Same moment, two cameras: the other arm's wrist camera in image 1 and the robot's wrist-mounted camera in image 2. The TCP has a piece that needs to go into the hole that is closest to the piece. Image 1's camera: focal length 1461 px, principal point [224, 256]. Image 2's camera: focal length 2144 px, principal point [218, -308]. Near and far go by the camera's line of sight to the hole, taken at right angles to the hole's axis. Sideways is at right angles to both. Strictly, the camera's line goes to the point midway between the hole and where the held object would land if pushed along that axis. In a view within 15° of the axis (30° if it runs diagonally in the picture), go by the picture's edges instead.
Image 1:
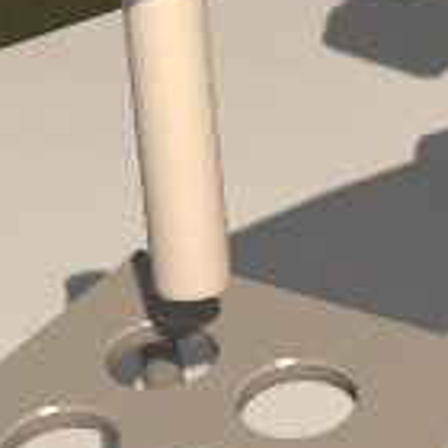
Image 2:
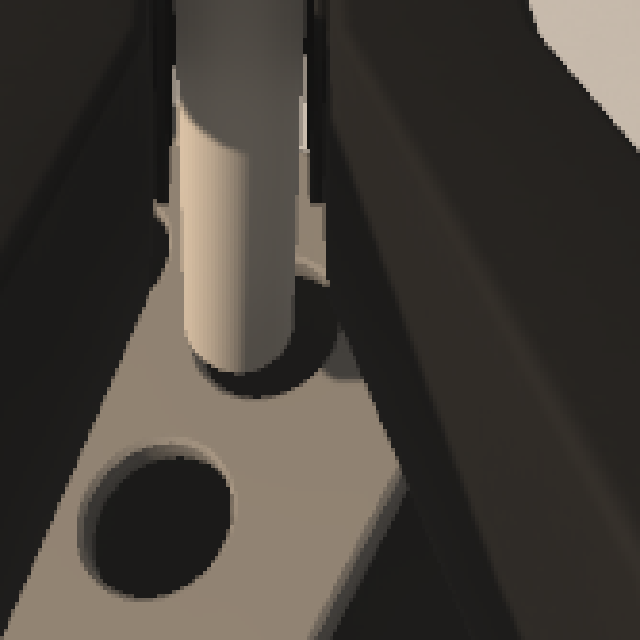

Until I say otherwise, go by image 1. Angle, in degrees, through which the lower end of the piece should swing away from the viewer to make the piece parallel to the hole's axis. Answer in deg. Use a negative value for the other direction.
17.2
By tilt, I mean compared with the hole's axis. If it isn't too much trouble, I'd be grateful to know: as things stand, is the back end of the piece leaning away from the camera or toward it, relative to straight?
Away
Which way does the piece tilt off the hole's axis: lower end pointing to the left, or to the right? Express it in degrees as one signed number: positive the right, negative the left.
-3.1
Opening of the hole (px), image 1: [160, 351]
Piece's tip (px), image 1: [193, 290]
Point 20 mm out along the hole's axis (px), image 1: [133, 191]
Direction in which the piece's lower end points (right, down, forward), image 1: [0.09, 0.96, 0.26]
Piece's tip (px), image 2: [238, 328]
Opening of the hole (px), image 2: [266, 324]
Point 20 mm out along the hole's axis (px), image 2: [188, 192]
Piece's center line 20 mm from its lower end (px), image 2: [239, 182]
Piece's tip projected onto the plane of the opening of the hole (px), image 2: [267, 375]
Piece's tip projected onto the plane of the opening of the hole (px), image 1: [202, 349]
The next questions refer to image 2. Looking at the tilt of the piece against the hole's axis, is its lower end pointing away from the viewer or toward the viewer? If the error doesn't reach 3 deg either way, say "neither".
Away
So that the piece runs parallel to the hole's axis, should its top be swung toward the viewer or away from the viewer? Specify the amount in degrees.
8.3 deg away
